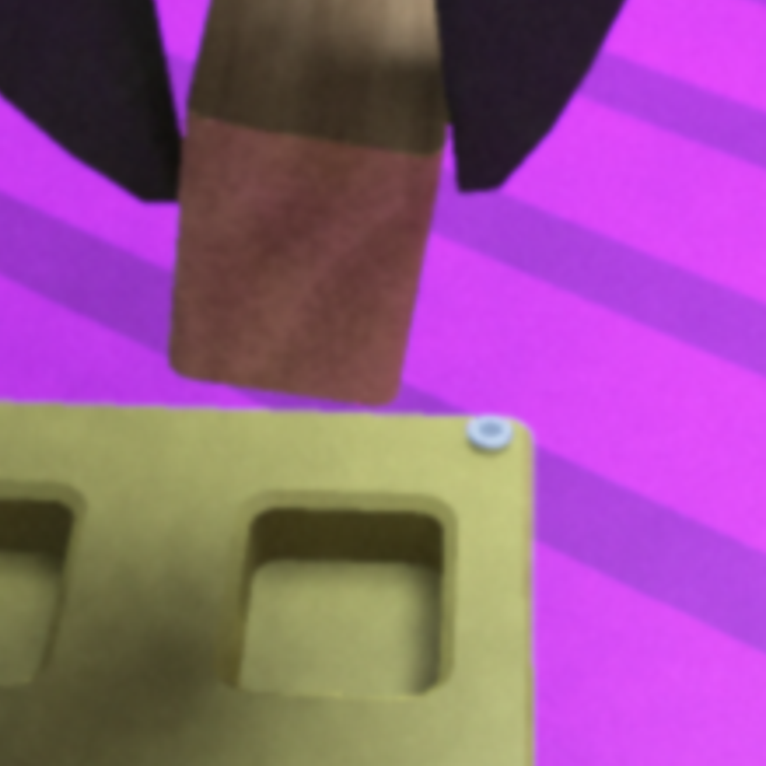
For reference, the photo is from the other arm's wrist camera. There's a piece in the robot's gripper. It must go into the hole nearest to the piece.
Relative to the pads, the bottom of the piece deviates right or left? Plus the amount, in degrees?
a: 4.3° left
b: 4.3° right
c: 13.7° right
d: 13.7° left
d

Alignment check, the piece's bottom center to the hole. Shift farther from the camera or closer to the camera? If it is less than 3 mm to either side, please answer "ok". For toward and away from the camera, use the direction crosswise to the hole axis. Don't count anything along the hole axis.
ok
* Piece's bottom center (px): [294, 303]
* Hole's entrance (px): [340, 588]
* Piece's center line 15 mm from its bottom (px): [311, 176]
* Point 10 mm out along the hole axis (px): [338, 527]
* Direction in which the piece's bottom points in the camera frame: [-0.19, 0.68, 0.71]
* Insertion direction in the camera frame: [-0.05, 0.69, 0.72]
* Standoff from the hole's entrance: 0.042 m
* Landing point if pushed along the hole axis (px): [310, 595]
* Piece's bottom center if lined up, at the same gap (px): [329, 295]
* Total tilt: 8.4°
